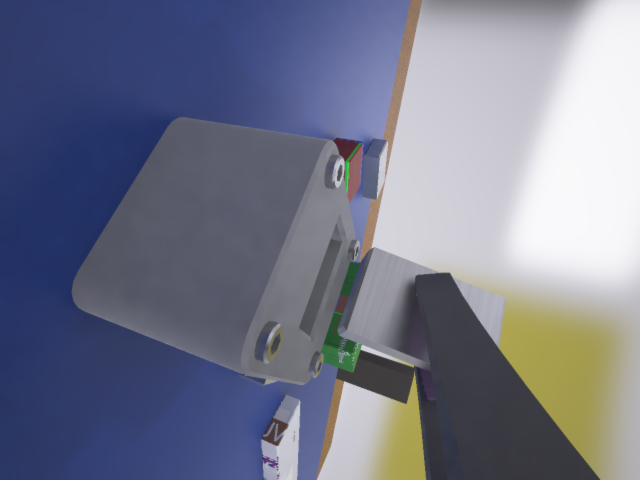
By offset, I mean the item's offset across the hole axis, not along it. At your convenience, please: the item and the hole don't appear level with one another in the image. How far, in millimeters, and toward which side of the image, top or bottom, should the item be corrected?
Toward the top, 0.7 mm
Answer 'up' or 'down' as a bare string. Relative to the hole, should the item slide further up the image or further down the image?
up
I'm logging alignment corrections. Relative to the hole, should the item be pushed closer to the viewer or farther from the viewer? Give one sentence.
It should be pushed closer to the viewer.
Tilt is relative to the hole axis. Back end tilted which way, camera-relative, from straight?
Away from the camera.
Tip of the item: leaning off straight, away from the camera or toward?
Toward
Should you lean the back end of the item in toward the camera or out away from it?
toward
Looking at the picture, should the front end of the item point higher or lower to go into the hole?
lower
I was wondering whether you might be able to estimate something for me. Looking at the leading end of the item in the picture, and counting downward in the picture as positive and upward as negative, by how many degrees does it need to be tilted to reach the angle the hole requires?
+6°
